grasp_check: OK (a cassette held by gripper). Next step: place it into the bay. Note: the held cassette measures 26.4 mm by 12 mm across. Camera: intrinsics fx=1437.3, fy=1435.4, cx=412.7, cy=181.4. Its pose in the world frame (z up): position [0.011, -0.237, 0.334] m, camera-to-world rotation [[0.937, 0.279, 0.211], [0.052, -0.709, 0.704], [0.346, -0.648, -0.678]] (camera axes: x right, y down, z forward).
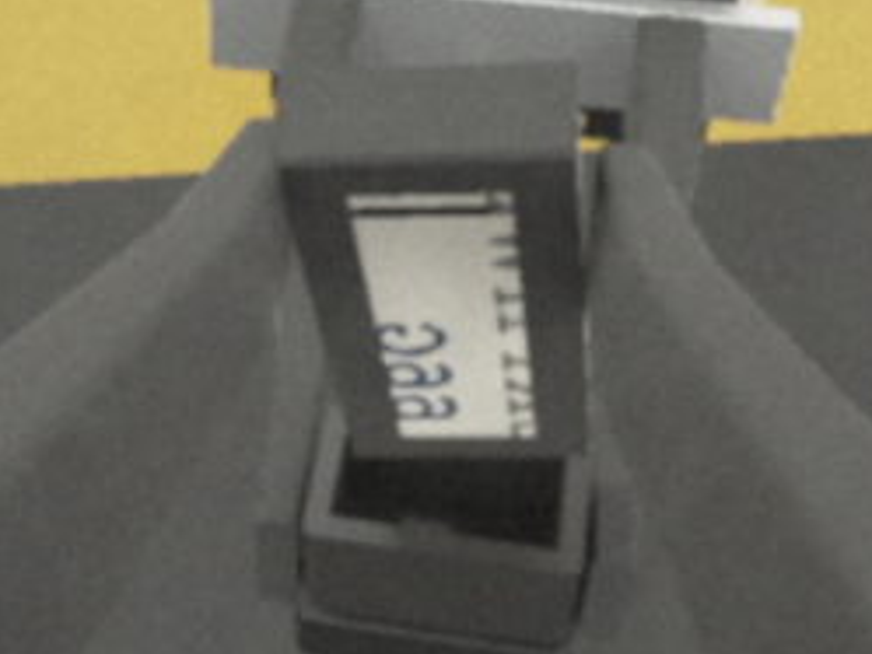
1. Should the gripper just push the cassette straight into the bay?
Not yet. Swing the cassette's tail end 9° right, pivoting on its tip. Roll it 4° clockwise, as seen from its tail end. Shift the cassette 2 mm left and 4 mm closer to the camera. Then push it straight in.
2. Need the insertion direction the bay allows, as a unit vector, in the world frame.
[0.31, 0.05, -0.95]
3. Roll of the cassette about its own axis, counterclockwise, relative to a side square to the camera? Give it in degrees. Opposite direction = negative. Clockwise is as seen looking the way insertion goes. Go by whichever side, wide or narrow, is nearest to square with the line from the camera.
-10
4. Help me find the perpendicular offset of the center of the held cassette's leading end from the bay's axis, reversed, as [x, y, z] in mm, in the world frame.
[-1.9, -3.4, -0.8]
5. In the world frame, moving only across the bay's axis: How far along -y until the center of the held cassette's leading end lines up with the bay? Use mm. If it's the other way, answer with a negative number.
3
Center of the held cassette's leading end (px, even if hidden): (474, 413)
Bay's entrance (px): (450, 485)
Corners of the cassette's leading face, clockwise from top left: (369, 374), (585, 373), (585, 455), (361, 454)
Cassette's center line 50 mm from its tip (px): (426, 109)
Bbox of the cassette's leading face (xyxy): [361, 373, 585, 455]
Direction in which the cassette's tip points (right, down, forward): [0.12, 0.66, 0.74]
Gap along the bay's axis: 11 mm
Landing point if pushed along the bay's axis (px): (468, 462)
